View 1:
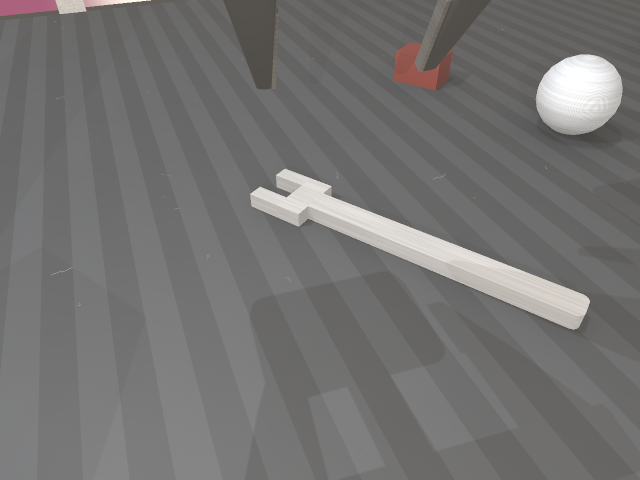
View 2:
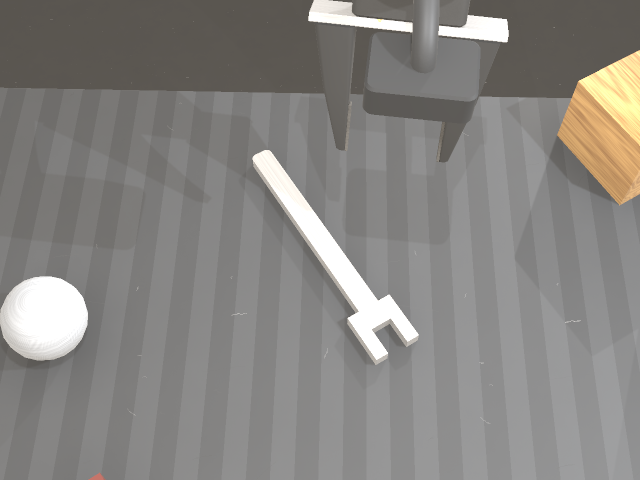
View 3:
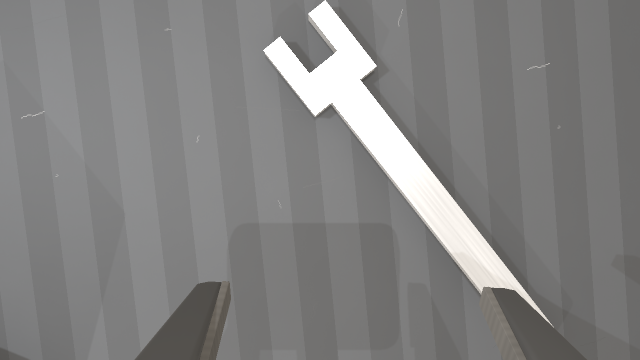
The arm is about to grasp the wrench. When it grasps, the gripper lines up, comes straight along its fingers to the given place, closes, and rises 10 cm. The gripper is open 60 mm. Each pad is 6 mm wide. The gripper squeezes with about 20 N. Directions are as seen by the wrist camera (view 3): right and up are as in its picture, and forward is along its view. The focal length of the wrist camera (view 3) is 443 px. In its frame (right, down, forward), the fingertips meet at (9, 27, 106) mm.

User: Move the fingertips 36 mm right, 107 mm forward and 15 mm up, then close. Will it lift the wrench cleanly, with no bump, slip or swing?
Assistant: No.

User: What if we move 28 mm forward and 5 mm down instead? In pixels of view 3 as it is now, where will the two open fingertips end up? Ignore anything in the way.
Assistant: (249, 282) and (446, 286)

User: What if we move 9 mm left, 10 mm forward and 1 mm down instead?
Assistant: (205, 285) and (433, 290)

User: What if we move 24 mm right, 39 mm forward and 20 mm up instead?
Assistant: (327, 199) and (510, 203)

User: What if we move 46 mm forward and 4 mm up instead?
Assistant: (257, 243) and (431, 247)
